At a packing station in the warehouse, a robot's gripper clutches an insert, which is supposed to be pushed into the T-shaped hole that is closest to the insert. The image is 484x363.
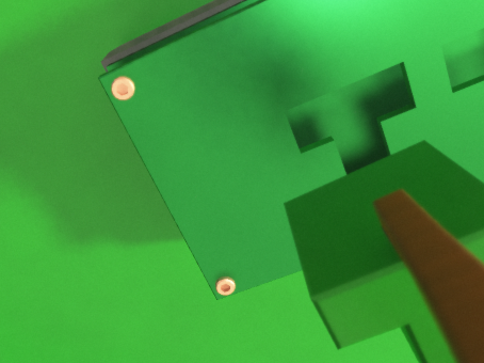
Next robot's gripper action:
Tilt the insert's back end 3.2° right and 4.5° down in the image, pivoting on its leading end. Turn it 4.2° clockwise, as seen from its back end. Shift the insert 9.1 mm right and 4.5 mm up in the image. Then slide it straight in.
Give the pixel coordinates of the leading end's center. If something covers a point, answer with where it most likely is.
[377, 230]
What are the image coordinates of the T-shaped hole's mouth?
[360, 139]
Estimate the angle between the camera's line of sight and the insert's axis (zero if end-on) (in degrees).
30.8°
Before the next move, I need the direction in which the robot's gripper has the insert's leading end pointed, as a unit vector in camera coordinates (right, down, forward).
[0.08, -0.34, 0.93]
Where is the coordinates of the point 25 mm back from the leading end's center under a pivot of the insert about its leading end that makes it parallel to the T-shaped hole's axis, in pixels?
[426, 304]
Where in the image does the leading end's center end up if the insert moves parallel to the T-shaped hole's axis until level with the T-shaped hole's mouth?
[327, 153]
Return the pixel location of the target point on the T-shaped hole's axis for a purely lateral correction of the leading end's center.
[423, 213]
